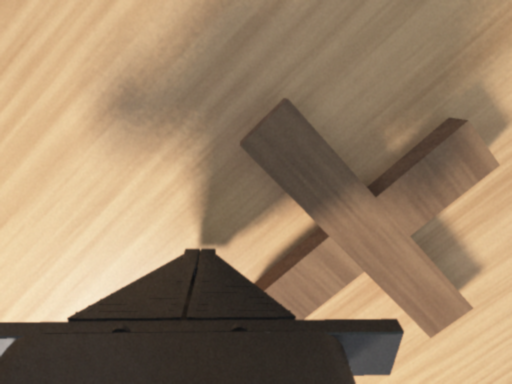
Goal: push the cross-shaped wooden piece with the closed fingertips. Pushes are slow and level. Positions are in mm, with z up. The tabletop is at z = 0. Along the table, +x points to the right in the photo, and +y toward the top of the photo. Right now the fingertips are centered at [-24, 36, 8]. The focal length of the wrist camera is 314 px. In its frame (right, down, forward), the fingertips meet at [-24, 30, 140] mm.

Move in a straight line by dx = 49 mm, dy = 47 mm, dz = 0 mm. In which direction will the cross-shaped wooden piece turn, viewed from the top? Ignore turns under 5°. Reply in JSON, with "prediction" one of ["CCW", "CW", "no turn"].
{"prediction": "CW"}

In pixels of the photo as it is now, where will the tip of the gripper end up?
[315, 155]

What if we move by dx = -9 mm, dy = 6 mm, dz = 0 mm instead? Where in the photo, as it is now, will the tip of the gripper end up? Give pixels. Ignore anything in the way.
[179, 248]

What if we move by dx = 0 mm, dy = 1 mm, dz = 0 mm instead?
[201, 258]
